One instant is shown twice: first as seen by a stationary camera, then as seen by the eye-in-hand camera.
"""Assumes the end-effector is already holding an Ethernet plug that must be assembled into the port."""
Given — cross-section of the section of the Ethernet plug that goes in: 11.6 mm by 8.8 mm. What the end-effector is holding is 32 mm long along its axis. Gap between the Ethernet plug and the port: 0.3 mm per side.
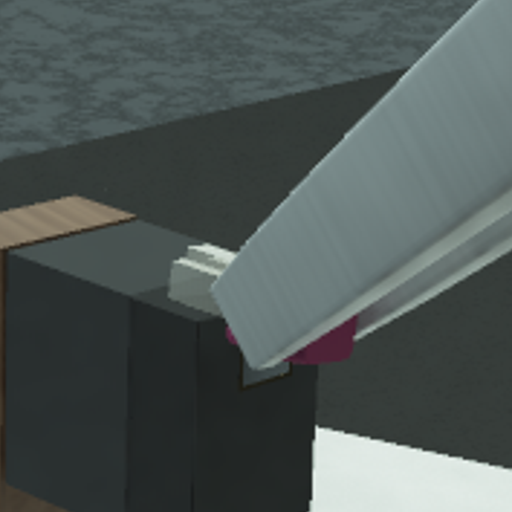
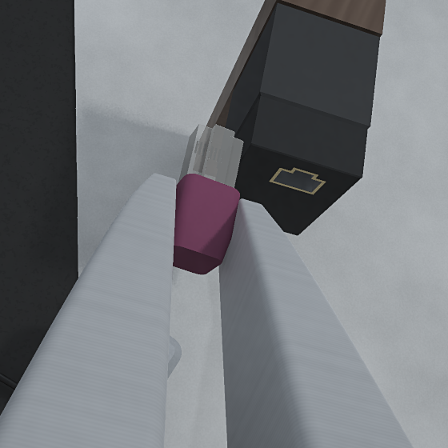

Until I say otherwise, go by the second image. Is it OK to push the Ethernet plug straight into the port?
No. Turn the Ethernet plug 8° counterclockwise, as seen from its rear end. Shift the Ethernet plug 22.8 mm right and 31.2 mm to the far side. Then slide it straight in.

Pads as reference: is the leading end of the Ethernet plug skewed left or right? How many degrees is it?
0°
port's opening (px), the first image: (266, 360)
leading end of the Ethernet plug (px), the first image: (193, 276)
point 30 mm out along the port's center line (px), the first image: (388, 405)
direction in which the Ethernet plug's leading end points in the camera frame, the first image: [-0.80, -0.28, 0.53]
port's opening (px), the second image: (297, 181)
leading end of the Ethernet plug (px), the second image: (216, 138)
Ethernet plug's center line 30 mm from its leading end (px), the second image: (191, 251)
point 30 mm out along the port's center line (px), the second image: (282, 276)
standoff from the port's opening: 10.0 mm
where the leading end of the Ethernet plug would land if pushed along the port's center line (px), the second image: (224, 104)
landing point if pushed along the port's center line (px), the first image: (152, 262)

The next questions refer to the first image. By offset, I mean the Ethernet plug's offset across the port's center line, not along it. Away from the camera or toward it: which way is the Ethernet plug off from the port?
toward

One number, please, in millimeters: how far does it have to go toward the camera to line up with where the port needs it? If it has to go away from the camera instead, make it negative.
-37.4 mm
